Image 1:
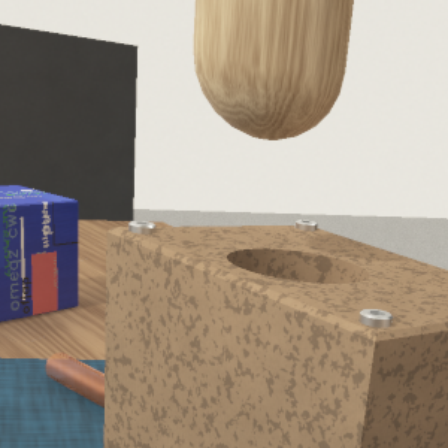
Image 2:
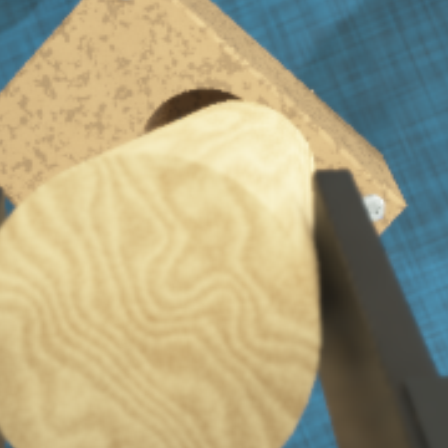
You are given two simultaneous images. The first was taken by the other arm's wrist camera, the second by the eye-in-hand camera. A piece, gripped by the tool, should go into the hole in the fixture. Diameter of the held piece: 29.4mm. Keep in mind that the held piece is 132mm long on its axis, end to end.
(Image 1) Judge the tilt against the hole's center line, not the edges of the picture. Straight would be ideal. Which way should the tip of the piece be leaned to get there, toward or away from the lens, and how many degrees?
Toward the lens, 4°
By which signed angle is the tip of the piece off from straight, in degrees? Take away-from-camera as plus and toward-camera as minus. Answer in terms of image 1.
+4°
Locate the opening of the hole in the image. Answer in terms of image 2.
[205, 156]
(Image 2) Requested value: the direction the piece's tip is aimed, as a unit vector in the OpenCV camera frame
[0.11, 0.07, 0.99]
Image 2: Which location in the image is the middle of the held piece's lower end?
[242, 171]
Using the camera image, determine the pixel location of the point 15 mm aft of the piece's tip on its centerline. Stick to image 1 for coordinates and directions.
[270, 56]
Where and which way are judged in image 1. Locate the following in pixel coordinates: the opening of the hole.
[299, 265]
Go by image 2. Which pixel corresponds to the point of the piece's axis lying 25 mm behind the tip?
[233, 185]
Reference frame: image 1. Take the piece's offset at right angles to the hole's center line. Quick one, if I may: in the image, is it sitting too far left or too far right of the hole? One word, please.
left
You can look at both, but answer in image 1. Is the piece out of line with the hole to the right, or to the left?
left
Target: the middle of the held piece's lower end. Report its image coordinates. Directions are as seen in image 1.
[264, 137]
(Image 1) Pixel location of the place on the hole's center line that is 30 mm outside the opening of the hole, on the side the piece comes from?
[314, 116]
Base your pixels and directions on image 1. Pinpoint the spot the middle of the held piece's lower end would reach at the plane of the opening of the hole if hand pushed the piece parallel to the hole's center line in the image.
[254, 259]
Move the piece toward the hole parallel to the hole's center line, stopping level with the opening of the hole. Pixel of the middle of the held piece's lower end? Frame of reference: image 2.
[248, 153]
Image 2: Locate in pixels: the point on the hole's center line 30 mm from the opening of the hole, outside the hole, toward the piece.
[192, 179]
